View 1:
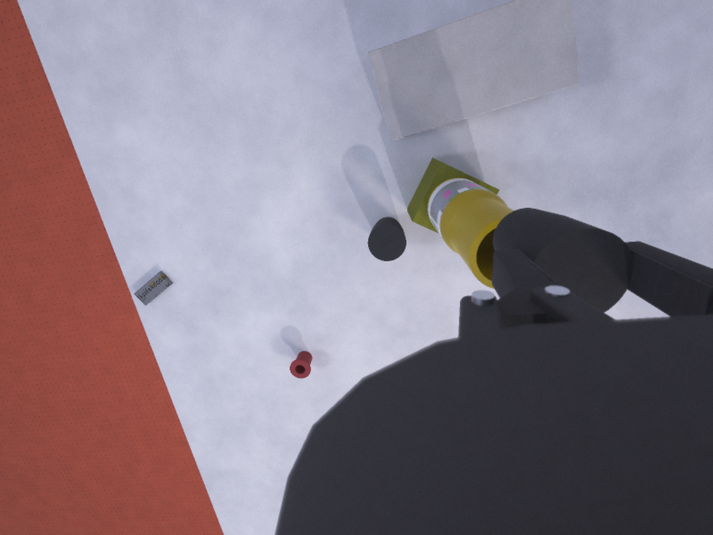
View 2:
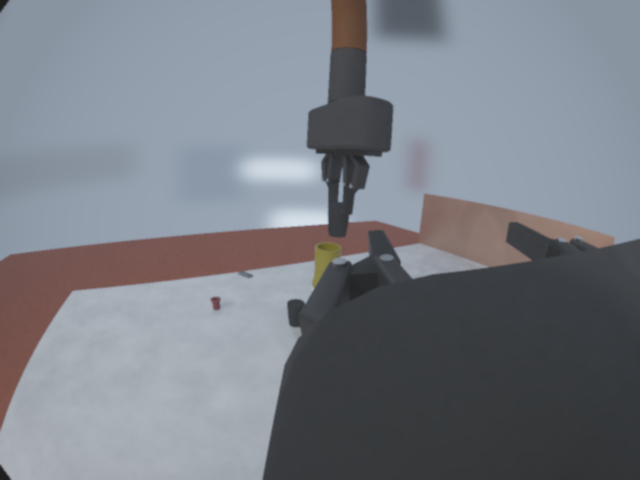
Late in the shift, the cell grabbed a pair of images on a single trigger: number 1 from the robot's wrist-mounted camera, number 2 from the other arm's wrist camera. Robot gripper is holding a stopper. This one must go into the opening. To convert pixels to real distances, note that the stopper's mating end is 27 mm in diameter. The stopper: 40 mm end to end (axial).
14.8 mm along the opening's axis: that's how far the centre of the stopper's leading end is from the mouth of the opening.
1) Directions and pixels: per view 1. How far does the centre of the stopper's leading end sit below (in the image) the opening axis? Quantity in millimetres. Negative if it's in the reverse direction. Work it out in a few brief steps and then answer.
Leading end at (523, 237), opening at (508, 254)
Gap along the axis ≈ 14.8 mm
Pushed straight in, it lands at (509, 227)
Its miss has a component of 27.6 px up in the image
Scale that way ≈ 2.28 px/mm
Offset = 27.6 / 2.28 = 12.1 mm
So: -12.1
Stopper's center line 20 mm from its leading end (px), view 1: (547, 254)
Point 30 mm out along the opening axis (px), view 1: (538, 282)
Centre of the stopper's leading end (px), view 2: (337, 234)
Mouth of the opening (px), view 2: (328, 246)
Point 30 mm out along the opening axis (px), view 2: (329, 224)
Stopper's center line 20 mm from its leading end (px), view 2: (338, 219)
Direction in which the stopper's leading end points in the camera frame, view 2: [-0.05, 0.94, 0.32]
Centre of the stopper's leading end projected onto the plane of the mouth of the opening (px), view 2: (336, 245)
